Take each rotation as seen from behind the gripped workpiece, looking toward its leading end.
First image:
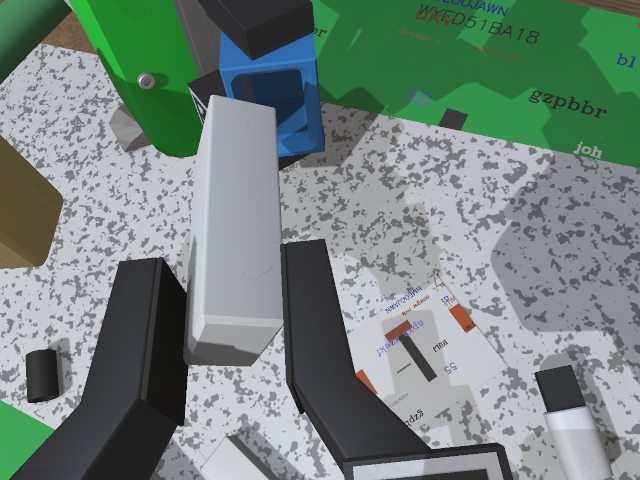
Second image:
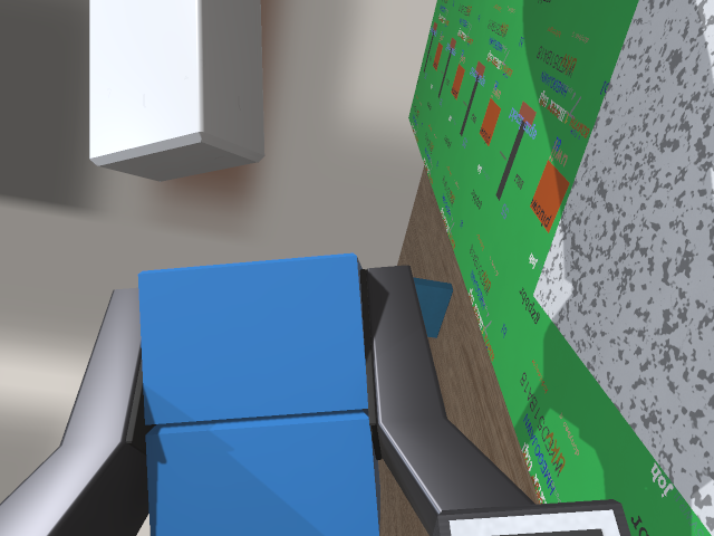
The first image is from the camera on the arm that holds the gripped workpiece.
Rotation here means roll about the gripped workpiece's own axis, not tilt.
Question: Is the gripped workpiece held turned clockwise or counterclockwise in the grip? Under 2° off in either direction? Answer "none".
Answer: clockwise
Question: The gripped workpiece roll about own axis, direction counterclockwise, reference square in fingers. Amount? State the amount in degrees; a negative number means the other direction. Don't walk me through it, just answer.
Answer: -25
